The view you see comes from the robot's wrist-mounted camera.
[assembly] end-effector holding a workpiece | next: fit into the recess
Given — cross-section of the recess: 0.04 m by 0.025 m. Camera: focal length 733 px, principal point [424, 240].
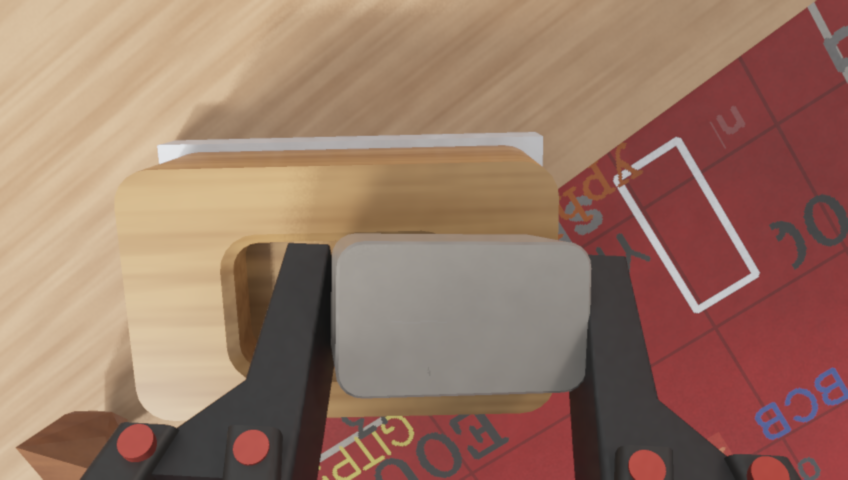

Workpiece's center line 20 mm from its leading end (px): [466, 318]
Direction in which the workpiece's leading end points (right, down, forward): [-0.16, -0.06, 0.99]
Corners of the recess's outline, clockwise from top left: [228, 245], [449, 240], [451, 369], [239, 374]
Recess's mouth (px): [342, 308]
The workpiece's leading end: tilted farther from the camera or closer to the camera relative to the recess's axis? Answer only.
Farther
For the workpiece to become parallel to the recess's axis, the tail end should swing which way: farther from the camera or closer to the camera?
Farther
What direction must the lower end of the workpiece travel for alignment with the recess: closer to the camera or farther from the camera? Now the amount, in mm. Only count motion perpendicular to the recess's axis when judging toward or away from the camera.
Farther, 7.4 mm
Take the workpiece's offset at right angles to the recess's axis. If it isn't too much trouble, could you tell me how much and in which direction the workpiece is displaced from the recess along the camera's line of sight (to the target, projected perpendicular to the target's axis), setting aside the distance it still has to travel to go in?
7.4 mm toward the camera
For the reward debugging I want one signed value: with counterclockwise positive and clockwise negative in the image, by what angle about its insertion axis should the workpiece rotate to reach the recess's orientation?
2.9°
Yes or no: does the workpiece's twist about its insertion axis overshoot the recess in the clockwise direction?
Yes
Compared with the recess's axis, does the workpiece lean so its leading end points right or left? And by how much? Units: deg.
Left, 7.5°
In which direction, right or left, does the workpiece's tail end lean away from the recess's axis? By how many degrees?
Right, 7.5°
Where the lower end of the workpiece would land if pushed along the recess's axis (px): [440, 283]
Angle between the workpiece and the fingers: 51.3°
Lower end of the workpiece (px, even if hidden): [441, 299]
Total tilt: 12.9°
